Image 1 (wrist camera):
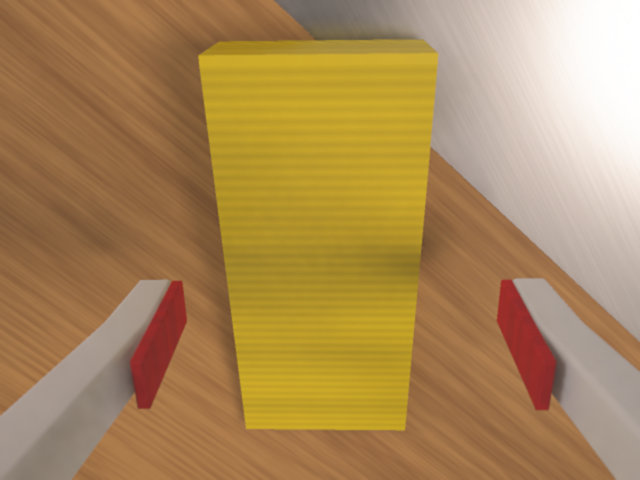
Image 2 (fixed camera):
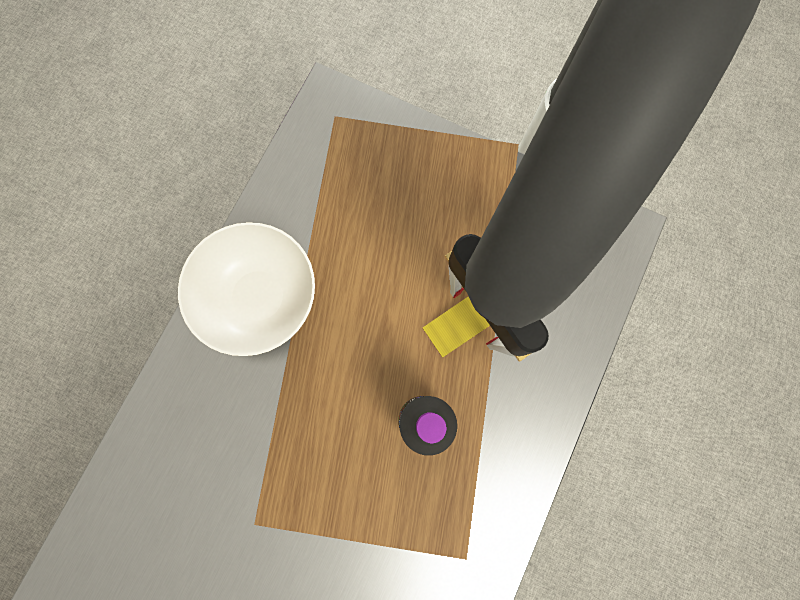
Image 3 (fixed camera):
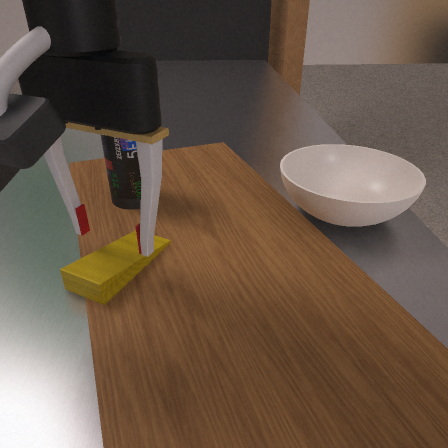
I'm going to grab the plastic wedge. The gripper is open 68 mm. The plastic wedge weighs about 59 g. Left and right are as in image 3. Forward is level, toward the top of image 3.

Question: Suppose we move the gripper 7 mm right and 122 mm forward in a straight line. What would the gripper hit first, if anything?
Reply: The bottle
